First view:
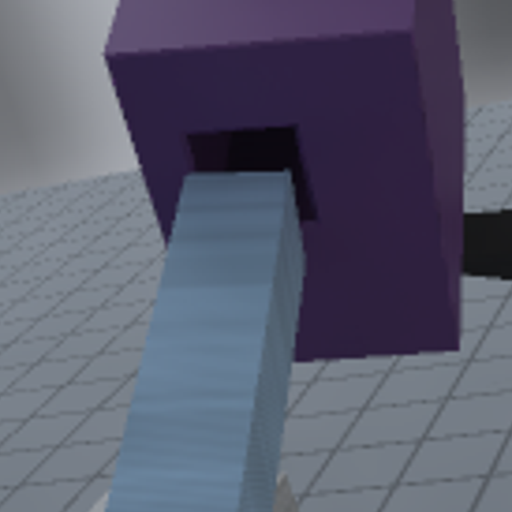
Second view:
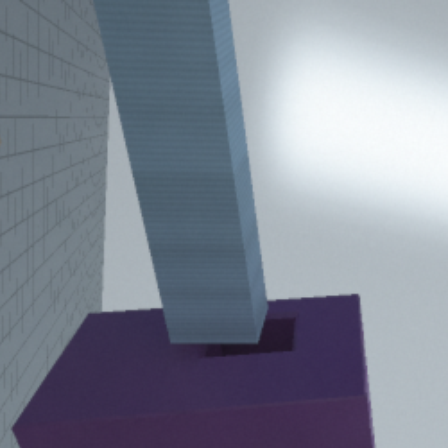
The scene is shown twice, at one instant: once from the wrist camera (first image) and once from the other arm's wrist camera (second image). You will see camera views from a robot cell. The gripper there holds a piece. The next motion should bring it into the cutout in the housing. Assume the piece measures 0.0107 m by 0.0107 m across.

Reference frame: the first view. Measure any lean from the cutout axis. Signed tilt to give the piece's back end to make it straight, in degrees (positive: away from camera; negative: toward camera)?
+3.4°
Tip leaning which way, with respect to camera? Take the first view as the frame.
Away from the camera.
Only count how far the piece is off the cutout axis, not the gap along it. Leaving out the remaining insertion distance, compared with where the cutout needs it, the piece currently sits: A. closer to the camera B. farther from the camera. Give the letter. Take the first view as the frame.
B
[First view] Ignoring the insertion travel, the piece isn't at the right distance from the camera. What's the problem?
It's too far from the camera.
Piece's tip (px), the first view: (247, 220)
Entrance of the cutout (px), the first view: (251, 182)
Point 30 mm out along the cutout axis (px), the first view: (219, 374)
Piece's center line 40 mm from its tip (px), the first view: (201, 471)
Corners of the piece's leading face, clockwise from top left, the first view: (185, 174), (289, 170), (305, 263), (206, 266)
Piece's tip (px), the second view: (221, 324)
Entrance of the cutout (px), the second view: (251, 333)
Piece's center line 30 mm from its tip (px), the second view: (175, 60)
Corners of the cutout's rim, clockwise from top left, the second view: (214, 319), (294, 313), (291, 348), (202, 355)
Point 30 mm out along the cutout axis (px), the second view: (196, 70)
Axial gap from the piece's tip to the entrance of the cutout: 1 mm
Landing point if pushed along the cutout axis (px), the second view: (223, 331)
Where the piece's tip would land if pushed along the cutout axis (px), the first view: (247, 214)
